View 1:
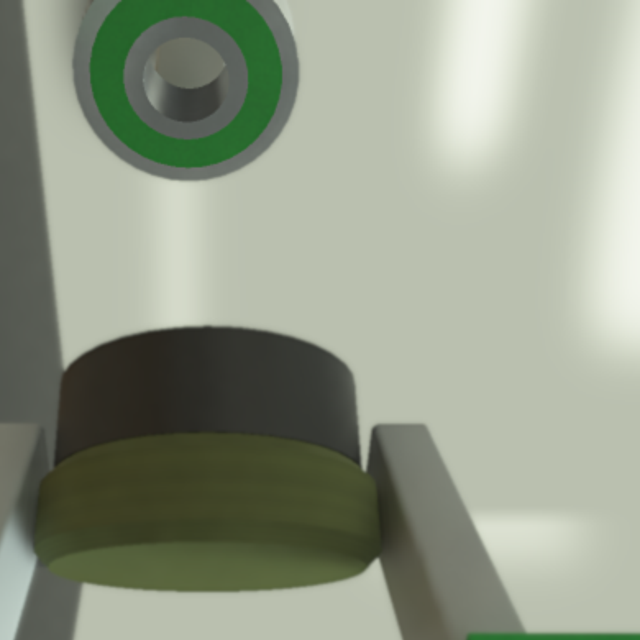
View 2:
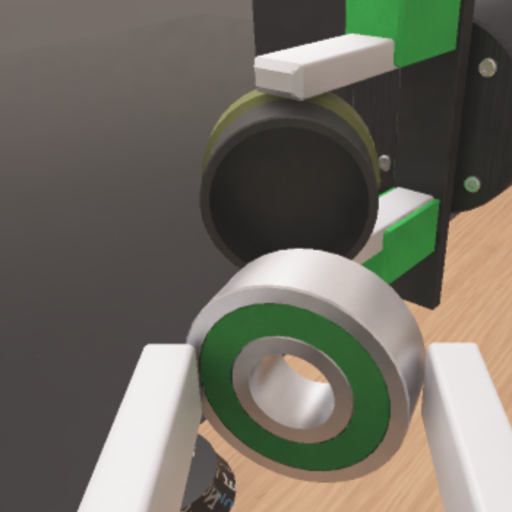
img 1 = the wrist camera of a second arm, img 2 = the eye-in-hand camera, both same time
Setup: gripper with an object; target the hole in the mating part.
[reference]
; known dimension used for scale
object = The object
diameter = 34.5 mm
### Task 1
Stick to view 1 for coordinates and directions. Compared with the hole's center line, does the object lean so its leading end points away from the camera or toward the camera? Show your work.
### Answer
Leading end at [186, 81]
10 mm back along its center line: [188, 53]
If it were straight, that would be at [186, 33]
The difference has a component of 17.4 px away from the camera
At about 5.1 px/mm, that's 17.4 / 5.1 = 3.4 mm
Its rear end leans asin(3.4 / 10) = 20° that way, so its leading end points toward the camera
Final answer: toward
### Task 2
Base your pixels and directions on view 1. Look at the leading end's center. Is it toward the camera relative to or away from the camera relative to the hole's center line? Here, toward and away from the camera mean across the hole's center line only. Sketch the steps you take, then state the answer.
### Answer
View 1: leading end at [186, 81], hole at [207, 391]
View 2: leading end at [317, 349], hole at [289, 206]
Let g be the gap along the axis, d the offset away from view 1's camera, and s the offset to the right in view 1
s ≈ -3.4 mm
In view 1 it looks 47.2 mm out along the axis: 0.92 g - 0.38 d - 0.01 s = 47.2
In view 2 it looks 5.7 mm across the axis (right is positive): -1.0 d - 0.1 s = 5.7
Solving: g = 49.1 mm, d = -5.4 mm
Final answer: toward
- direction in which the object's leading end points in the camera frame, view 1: [-0.01, 0.74, -0.67]
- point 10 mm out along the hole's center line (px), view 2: [288, 225]
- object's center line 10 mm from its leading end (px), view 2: [294, 386]
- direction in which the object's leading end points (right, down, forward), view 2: [0.33, -0.49, 0.81]
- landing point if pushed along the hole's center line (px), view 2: [314, 220]
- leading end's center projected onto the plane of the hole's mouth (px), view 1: [181, 374]
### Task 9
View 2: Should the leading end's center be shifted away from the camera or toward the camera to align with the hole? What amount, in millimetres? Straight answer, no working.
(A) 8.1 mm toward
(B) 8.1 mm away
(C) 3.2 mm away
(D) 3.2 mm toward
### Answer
D
